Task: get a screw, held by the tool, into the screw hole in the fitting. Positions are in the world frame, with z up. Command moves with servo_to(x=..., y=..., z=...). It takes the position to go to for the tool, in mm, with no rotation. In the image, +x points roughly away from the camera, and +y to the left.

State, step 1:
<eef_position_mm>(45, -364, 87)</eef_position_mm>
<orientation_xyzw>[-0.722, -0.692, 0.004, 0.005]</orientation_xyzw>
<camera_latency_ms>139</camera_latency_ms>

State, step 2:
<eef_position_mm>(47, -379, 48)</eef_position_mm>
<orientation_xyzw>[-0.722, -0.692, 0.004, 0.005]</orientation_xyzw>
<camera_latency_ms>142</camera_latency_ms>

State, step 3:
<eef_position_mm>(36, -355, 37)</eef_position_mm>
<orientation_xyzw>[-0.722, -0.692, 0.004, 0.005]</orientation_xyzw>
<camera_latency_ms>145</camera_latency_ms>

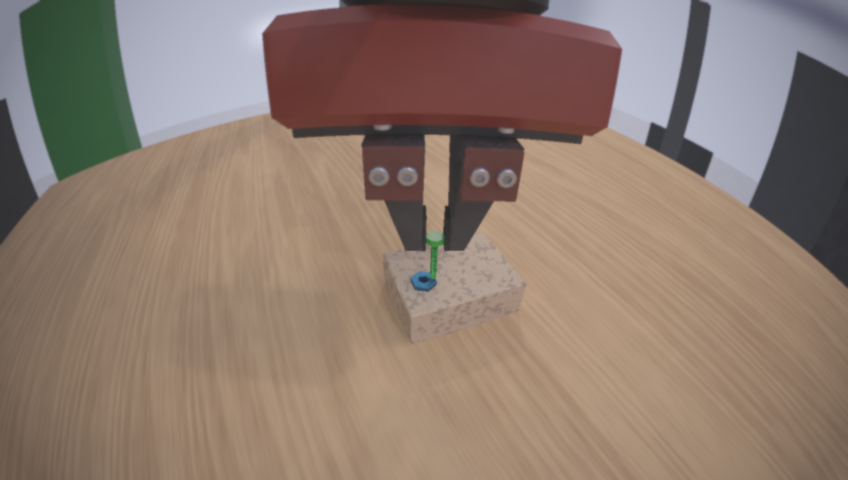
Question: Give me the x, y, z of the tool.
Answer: (36, -355, 37)
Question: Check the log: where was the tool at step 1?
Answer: (45, -364, 87)
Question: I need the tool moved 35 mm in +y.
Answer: servo_to(x=36, y=-320, z=37)
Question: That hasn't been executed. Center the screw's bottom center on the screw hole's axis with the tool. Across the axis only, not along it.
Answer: servo_to(x=35, y=-351, z=37)
